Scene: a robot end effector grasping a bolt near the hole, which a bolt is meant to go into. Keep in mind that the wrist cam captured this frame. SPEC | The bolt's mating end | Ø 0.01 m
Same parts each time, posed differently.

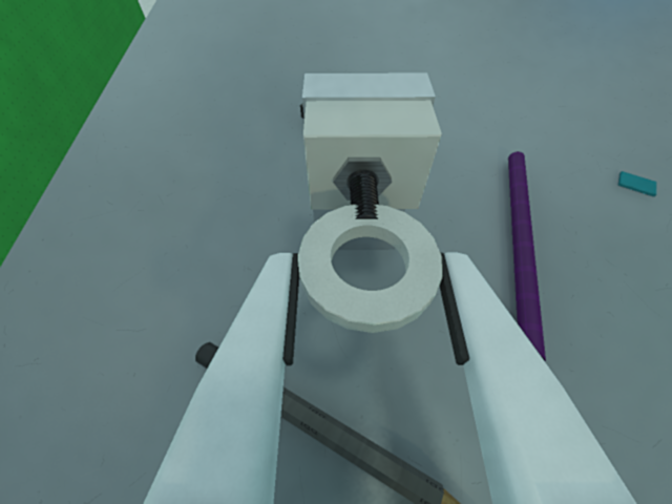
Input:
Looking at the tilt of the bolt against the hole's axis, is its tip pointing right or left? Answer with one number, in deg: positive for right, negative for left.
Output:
0

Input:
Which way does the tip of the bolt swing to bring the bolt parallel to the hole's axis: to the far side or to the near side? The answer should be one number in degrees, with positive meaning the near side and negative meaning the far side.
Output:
0

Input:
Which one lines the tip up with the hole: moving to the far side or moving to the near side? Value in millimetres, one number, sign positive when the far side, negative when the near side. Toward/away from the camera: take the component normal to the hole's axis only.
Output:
0.1

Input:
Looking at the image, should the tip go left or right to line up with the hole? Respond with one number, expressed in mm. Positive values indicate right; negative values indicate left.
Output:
-0.1

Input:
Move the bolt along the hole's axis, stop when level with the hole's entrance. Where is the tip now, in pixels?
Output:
(362, 181)

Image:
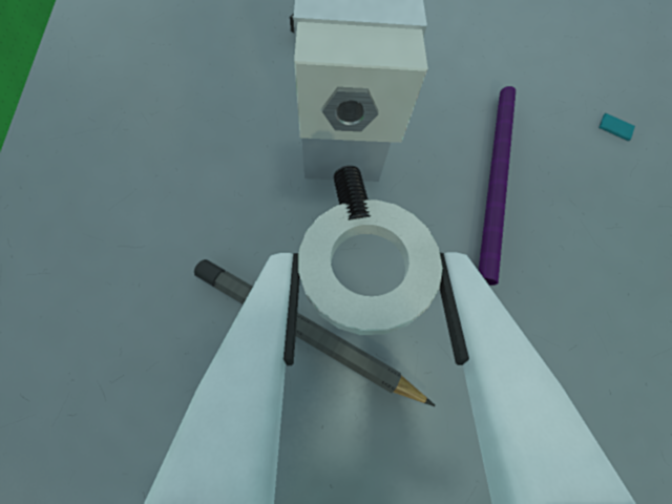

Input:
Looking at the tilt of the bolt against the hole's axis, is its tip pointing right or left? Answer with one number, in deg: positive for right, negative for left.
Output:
-11

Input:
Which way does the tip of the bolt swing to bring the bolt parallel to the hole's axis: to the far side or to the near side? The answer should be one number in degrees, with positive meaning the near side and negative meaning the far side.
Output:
3

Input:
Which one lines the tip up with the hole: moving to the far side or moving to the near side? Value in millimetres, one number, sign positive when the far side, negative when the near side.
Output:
-0.4

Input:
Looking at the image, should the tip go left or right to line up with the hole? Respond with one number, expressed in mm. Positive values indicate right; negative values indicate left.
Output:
1.5

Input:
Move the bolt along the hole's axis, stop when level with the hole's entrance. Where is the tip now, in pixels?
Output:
(346, 113)
